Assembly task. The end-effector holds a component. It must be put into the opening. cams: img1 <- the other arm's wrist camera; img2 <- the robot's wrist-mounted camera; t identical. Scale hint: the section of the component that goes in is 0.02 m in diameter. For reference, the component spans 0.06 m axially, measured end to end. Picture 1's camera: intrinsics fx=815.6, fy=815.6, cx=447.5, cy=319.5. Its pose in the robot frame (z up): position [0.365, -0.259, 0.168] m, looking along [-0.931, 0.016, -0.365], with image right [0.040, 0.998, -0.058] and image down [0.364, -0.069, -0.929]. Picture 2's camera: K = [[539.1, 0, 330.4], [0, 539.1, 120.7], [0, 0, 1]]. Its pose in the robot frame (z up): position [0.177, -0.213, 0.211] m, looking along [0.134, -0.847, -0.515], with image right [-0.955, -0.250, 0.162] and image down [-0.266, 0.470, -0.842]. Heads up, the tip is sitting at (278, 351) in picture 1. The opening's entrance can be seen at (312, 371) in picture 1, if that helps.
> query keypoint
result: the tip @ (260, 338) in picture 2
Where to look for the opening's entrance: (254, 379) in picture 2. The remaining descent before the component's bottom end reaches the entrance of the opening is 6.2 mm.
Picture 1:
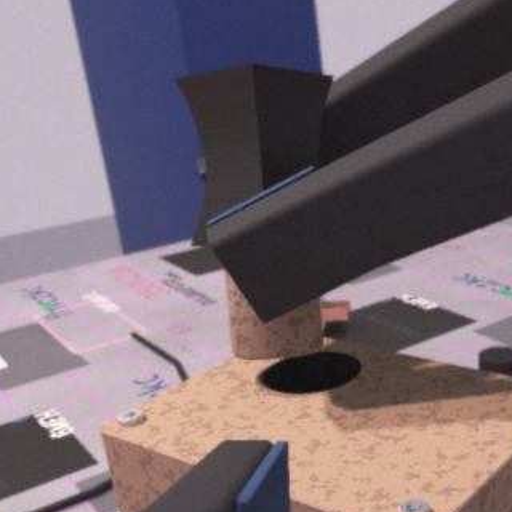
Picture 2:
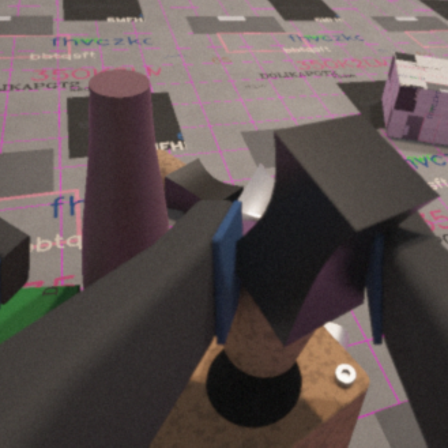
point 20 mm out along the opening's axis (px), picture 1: (301, 288)
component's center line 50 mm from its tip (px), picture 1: (259, 122)
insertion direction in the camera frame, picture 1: [0.06, 0.93, 0.37]
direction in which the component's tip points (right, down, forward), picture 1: [0.05, 0.99, 0.14]
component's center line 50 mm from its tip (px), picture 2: (338, 199)
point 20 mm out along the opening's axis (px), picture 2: (262, 325)
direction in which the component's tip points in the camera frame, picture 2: [-0.37, 0.75, 0.54]
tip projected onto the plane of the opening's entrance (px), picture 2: (258, 354)
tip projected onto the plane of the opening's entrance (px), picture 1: (282, 376)

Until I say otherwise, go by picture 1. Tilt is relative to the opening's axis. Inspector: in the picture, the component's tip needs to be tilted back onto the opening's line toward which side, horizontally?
Right

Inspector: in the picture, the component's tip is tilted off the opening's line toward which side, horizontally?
Left

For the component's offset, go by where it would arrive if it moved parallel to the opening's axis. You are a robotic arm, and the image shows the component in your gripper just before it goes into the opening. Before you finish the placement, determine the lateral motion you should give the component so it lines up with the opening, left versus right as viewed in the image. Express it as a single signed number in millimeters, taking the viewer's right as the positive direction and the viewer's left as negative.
+6.8 mm

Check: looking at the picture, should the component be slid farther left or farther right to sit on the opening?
Farther right

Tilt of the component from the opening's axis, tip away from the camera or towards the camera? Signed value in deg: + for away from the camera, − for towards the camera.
-13
